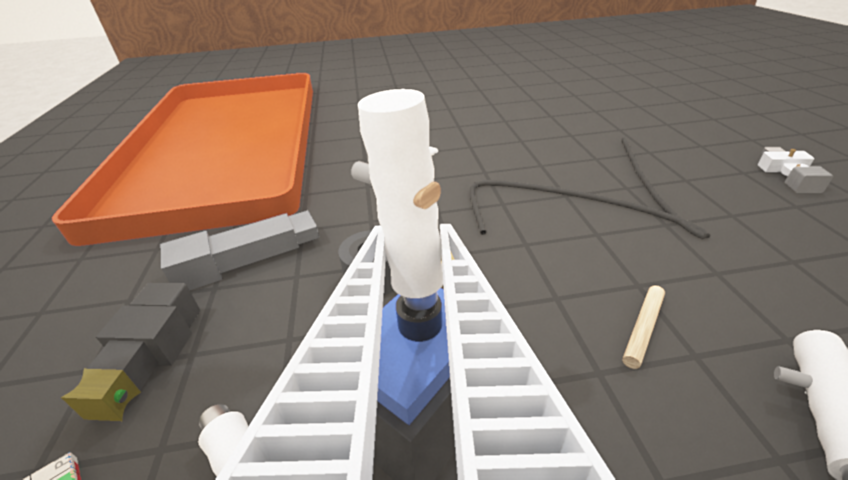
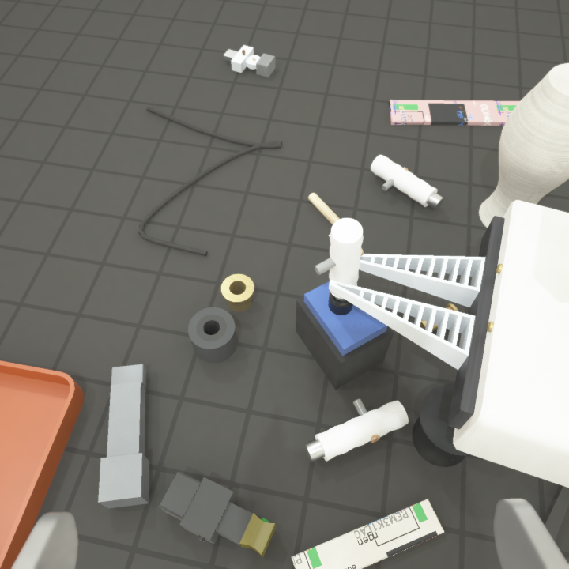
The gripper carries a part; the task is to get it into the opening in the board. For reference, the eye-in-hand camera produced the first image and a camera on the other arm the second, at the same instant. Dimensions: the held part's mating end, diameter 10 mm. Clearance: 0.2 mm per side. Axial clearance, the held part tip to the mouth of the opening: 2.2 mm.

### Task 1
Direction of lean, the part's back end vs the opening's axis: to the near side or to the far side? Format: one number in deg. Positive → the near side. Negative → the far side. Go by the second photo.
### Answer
3
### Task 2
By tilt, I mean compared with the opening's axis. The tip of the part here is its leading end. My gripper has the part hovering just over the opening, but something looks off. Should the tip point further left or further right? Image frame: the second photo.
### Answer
Further left.
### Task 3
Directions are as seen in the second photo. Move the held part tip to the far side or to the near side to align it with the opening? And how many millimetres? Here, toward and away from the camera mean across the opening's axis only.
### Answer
1 mm to the near side
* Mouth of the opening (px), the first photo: (418, 304)
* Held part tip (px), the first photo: (421, 298)
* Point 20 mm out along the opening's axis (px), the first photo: (414, 253)
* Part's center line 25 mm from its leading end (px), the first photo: (410, 229)
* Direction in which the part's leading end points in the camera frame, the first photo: [0.10, 0.80, 0.59]
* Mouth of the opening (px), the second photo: (341, 296)
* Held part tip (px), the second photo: (342, 293)
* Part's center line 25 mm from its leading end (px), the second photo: (344, 269)
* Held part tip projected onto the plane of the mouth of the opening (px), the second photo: (342, 295)
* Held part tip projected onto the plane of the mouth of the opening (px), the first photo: (421, 304)
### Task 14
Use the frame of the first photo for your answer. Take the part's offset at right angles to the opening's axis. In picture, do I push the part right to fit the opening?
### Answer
No
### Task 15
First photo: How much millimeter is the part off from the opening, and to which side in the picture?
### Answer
1 mm to the right
